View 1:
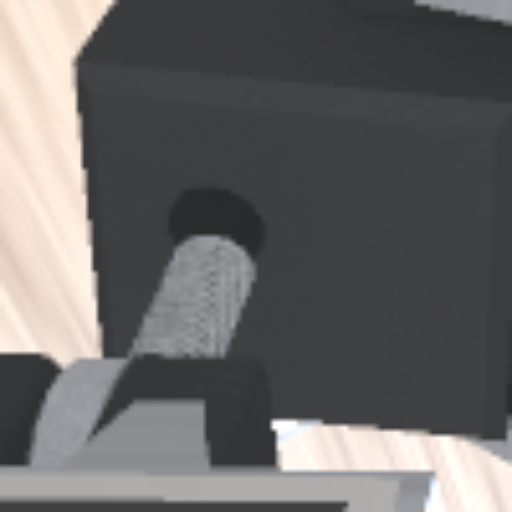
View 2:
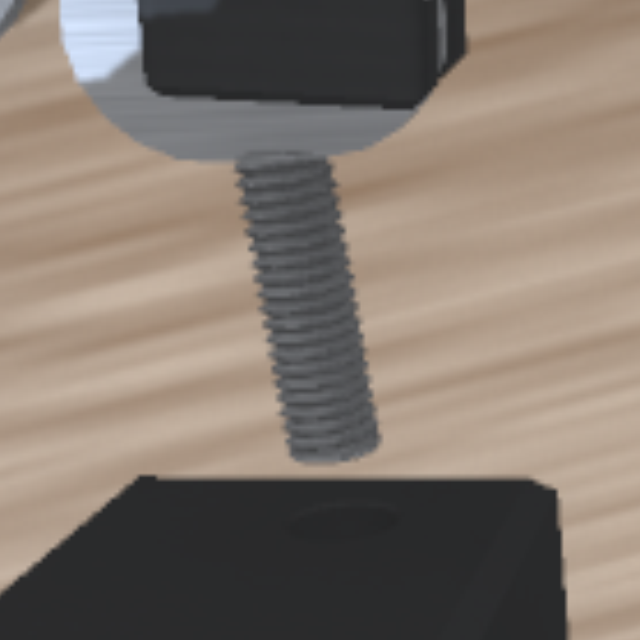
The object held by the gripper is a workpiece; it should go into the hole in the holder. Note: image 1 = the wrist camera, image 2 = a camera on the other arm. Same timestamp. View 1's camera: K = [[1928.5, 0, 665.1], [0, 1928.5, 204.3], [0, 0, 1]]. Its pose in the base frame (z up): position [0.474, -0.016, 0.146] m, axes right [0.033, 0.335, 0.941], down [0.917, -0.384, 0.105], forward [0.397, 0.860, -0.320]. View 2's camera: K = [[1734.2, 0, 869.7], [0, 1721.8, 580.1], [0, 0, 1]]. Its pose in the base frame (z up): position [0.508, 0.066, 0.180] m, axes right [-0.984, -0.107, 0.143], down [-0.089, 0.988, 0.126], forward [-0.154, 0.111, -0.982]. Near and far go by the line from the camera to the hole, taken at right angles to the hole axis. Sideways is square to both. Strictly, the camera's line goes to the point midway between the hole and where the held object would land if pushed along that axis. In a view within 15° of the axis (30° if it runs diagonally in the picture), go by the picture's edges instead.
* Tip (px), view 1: (214, 266)
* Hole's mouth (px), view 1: (214, 230)
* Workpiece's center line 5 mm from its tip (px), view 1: (192, 317)
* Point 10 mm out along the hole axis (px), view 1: (169, 324)
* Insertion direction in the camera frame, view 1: [0.06, -0.53, 0.85]
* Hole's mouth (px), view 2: (343, 520)
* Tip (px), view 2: (335, 449)
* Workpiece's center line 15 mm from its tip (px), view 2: (284, 168)
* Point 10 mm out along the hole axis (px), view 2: (320, 345)
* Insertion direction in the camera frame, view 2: [0.00, 0.92, 0.39]
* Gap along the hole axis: 4.5 mm
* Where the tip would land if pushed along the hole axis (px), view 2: (345, 527)
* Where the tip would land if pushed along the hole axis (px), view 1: (233, 226)
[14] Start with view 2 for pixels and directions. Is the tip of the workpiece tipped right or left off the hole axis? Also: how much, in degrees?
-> Right, 3 degrees
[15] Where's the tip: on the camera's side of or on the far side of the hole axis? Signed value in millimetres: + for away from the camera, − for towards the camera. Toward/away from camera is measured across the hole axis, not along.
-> -1.3
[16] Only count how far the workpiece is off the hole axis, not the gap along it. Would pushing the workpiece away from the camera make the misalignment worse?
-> No
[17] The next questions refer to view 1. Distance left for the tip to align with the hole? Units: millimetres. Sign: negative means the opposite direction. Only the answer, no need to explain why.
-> 0.9
